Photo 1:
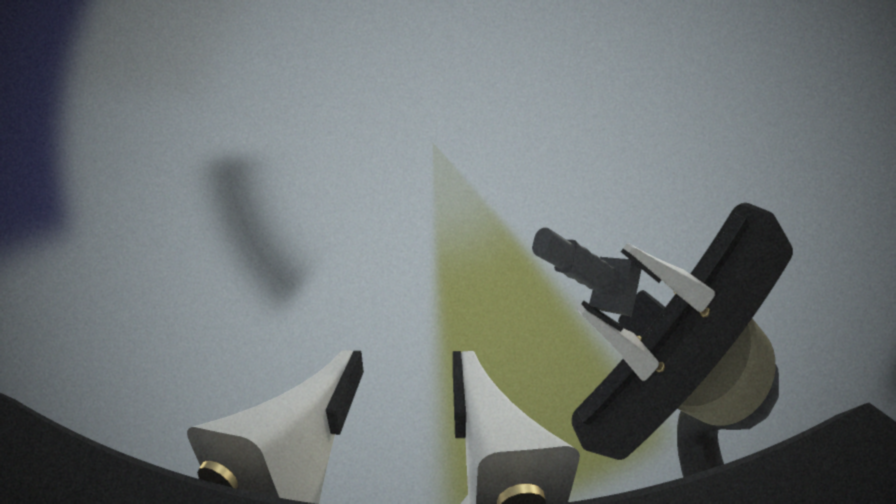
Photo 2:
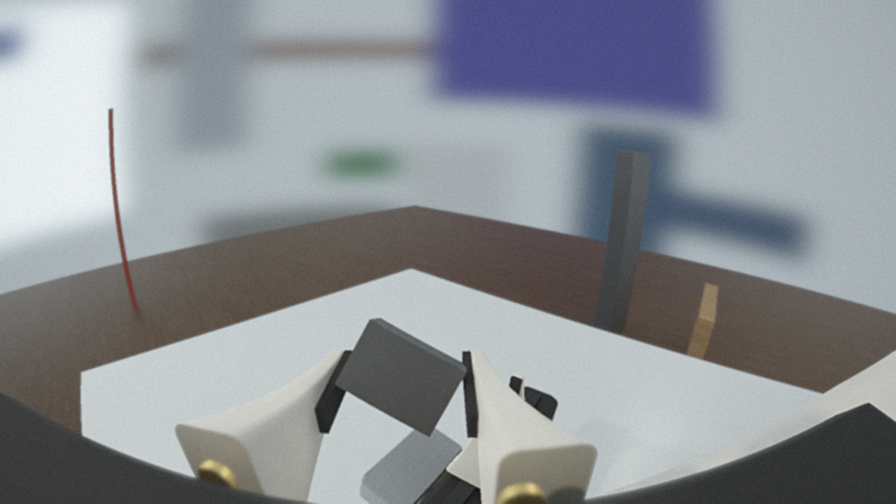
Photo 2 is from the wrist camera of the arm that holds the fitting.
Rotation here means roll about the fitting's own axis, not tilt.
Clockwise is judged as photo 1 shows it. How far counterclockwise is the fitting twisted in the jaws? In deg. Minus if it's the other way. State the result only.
+29
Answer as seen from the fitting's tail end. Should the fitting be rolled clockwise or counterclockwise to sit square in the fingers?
Counterclockwise
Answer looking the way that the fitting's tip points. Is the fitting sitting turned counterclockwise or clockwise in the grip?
Clockwise
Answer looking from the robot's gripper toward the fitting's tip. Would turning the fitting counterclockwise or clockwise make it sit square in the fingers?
Counterclockwise
